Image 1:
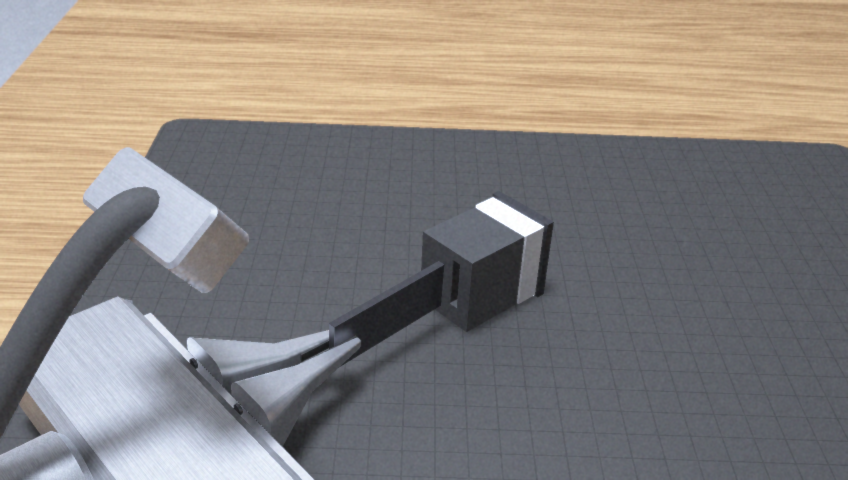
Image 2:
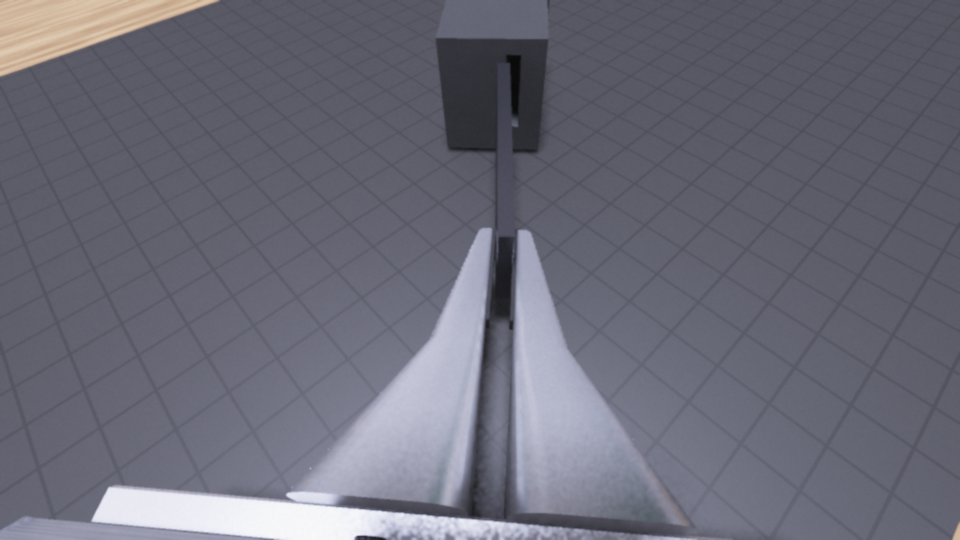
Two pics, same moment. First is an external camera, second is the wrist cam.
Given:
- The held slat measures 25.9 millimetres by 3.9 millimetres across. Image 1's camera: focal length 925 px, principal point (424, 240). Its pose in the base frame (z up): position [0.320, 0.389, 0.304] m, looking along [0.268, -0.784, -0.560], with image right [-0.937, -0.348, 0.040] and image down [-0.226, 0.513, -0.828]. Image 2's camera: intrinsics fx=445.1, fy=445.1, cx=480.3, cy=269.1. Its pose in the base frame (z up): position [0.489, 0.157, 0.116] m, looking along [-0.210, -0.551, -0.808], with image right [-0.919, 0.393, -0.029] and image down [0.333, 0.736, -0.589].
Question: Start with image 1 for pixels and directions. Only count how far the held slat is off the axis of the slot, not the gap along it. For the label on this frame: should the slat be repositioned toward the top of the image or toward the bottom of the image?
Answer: Bottom

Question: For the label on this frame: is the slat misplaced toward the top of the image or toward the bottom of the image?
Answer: Top

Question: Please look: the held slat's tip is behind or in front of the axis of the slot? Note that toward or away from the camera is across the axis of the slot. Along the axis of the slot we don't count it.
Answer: Behind

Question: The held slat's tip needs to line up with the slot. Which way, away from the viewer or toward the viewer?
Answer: Toward

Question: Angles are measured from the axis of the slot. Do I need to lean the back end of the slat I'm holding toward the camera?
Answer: No.

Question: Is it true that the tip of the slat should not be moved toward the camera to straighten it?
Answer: No

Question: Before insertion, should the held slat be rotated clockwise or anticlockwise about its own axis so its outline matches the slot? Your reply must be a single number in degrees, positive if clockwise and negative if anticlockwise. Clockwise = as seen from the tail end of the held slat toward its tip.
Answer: -1
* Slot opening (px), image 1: (454, 284)
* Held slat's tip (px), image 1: (440, 283)
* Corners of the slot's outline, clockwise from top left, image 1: (453, 260), (459, 264), (456, 307), (450, 303)
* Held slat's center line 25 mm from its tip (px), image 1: (404, 304)
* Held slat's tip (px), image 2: (502, 99)
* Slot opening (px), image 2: (512, 93)
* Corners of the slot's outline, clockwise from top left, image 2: (506, 55), (520, 55), (517, 125), (505, 125)
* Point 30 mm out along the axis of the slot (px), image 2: (509, 148)
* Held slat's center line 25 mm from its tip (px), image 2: (502, 148)
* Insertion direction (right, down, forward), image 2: [0.08, -0.81, 0.59]
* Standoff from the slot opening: 7.2 mm
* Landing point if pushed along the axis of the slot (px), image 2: (503, 87)
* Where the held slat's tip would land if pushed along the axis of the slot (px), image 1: (450, 278)
